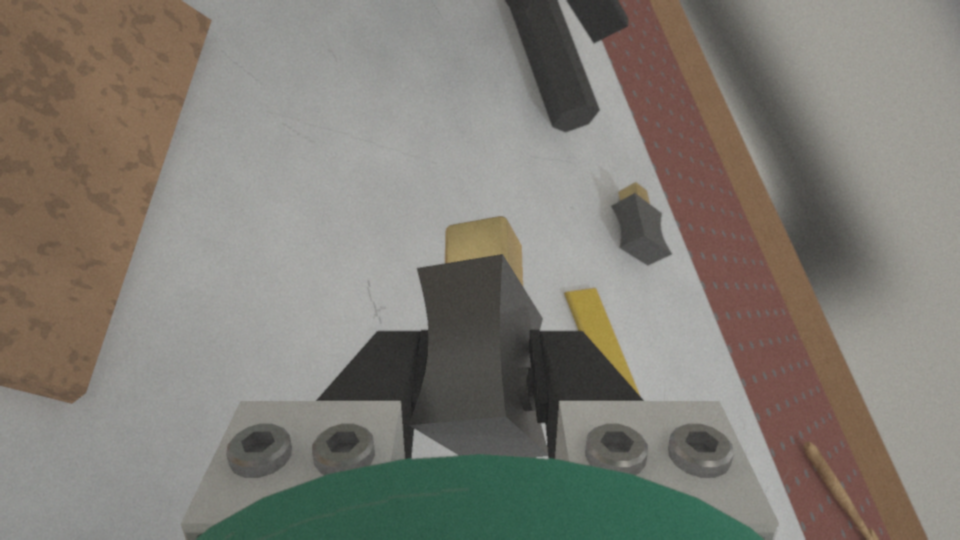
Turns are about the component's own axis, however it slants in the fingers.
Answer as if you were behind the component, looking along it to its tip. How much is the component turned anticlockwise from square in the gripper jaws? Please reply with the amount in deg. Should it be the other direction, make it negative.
+19
